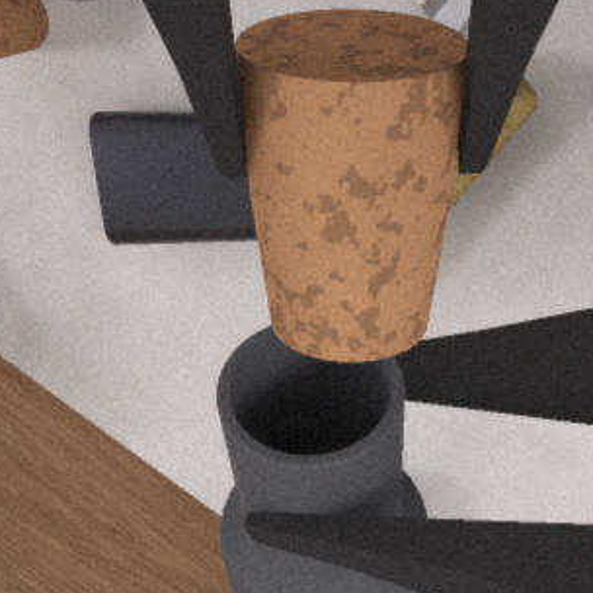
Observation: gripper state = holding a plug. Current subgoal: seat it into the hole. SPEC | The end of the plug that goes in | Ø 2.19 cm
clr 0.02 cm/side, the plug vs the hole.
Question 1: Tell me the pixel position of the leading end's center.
(349, 319)
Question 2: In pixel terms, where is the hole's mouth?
(310, 387)
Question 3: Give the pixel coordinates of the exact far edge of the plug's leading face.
(344, 281)
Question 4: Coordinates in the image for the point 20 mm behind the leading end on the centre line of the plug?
(351, 153)
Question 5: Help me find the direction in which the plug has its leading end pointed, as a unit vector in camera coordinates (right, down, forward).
[-0.02, 0.74, 0.67]
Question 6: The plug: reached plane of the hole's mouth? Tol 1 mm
no
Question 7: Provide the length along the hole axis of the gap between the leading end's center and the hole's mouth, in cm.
1.85
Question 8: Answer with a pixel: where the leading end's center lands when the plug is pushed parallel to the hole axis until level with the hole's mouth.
(353, 410)
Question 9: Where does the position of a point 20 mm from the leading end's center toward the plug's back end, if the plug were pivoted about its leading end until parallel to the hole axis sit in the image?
(344, 189)
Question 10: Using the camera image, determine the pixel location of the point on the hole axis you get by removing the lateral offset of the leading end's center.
(301, 295)
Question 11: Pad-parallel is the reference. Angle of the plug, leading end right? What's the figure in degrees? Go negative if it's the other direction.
-1
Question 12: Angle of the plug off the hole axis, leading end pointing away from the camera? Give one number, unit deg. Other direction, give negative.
-19
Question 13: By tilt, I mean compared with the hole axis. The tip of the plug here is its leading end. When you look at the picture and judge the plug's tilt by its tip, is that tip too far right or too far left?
The tip is too far left.
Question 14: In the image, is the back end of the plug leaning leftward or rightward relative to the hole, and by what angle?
Rightward, 3°
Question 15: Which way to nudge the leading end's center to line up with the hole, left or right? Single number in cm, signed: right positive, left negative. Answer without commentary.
-0.56
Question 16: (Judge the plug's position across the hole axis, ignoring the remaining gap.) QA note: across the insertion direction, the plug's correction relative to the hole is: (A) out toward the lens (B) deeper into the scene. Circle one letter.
B
